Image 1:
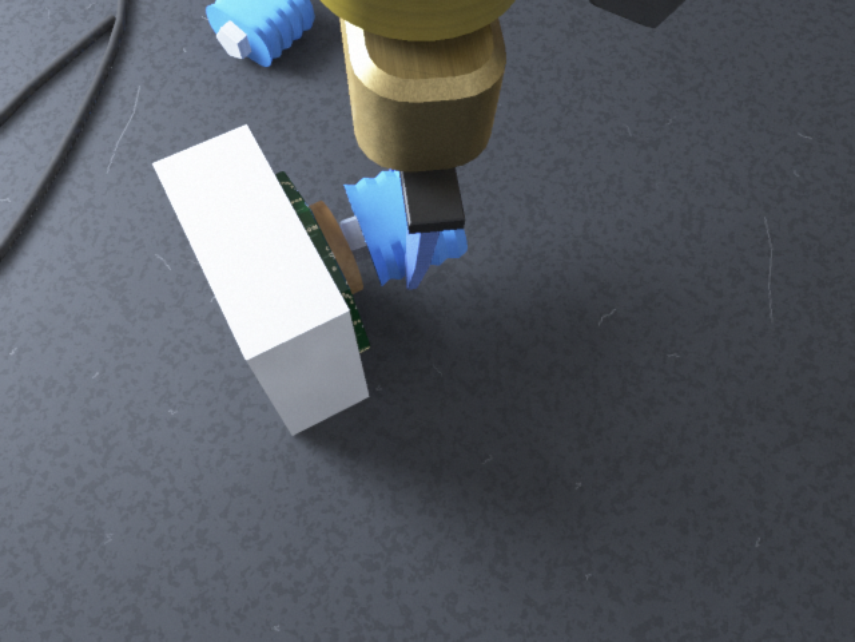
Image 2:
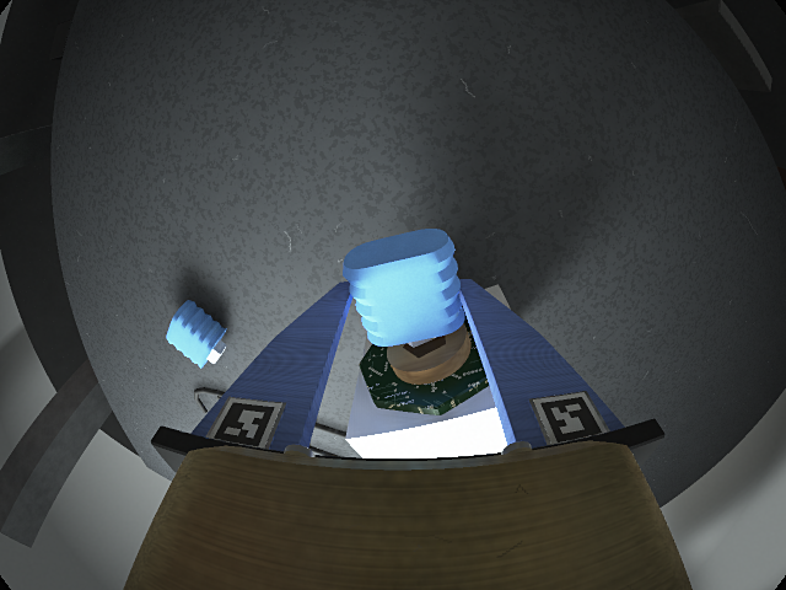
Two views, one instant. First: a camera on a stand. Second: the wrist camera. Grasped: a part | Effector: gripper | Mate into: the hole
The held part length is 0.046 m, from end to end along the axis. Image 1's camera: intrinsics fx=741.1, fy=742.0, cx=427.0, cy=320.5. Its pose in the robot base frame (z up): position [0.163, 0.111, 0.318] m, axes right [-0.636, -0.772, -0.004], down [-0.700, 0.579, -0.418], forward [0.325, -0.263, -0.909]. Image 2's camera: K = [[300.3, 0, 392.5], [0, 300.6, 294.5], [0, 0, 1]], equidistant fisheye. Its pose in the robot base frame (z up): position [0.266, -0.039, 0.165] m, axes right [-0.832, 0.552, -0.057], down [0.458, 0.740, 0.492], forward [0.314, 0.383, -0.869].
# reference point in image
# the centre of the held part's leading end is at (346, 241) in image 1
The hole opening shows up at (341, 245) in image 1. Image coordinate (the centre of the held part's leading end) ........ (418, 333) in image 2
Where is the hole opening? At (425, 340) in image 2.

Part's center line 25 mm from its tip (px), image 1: (402, 221)
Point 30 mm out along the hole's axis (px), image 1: (405, 216)
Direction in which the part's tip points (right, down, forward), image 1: [-0.94, 0.35, -0.06]
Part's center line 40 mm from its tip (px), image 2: (398, 260)
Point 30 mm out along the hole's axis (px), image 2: (402, 288)
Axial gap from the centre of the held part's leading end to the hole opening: 3.1 mm
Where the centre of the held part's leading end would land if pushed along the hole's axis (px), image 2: (420, 338)
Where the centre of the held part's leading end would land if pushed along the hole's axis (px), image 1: (339, 244)
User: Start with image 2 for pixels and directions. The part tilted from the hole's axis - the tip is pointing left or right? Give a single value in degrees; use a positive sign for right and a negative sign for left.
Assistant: -7
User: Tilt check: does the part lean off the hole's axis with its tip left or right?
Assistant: Left
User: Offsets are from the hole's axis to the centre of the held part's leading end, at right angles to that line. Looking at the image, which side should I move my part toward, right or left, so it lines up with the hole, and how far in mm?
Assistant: Right, 1.7 mm
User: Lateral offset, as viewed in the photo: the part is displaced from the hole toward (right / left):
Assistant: Left
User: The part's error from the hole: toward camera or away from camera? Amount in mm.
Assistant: Away from camera, 3.4 mm.
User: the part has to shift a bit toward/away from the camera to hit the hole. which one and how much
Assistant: toward, 3.4 mm
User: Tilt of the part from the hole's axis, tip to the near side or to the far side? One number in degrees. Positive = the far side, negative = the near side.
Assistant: 7
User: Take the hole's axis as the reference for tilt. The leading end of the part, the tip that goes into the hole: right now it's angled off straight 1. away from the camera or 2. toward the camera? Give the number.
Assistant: 1
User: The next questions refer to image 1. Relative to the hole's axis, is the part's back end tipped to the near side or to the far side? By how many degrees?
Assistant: Near side, 8°
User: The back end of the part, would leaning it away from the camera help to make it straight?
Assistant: Yes
